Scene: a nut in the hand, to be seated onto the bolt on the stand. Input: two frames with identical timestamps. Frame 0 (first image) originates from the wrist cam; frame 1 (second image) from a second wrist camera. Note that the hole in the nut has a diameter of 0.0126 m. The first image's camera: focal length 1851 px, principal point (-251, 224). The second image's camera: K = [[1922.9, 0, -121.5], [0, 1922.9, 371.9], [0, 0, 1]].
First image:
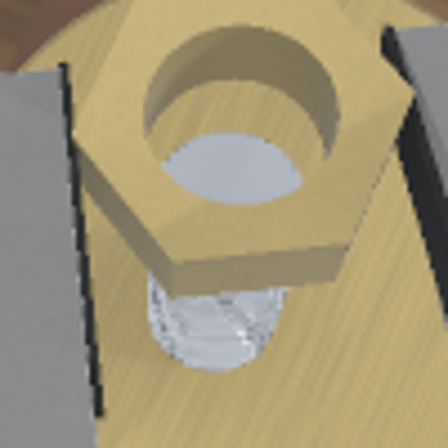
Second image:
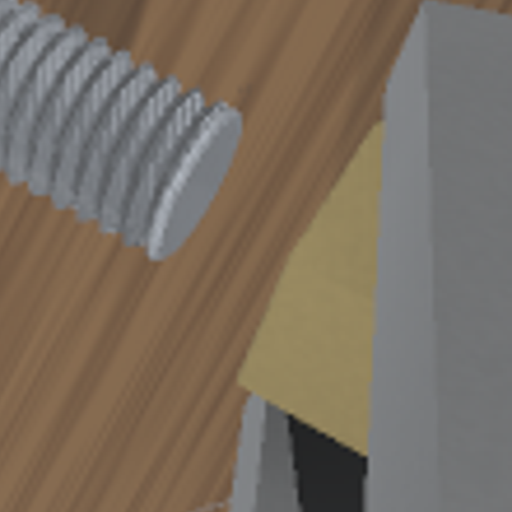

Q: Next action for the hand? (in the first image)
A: It's lined up and straight, so slide it straight on.
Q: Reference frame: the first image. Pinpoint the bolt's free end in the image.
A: (228, 201)
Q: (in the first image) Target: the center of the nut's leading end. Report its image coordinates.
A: (233, 162)
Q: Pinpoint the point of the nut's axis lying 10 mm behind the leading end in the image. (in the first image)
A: (240, 114)
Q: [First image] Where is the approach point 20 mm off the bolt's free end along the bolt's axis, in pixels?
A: (241, 111)
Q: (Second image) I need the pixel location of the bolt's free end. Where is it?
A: (201, 188)
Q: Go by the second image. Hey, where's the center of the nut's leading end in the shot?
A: (319, 250)
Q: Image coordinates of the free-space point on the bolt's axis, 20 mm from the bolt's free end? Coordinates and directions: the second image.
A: (467, 329)
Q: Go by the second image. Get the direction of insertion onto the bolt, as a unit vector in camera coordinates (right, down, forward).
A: [-0.82, -0.49, 0.30]
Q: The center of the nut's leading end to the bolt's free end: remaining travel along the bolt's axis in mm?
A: 9.1 mm
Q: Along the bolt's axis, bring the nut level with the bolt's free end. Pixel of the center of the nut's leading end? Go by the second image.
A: (201, 187)
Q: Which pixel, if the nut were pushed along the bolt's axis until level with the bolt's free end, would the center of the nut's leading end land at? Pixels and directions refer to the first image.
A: (227, 199)
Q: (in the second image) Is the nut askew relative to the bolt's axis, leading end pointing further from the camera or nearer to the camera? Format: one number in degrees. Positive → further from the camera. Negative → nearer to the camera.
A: 0.0
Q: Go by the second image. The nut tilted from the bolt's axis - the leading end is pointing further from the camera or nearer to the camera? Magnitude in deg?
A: 0.0°
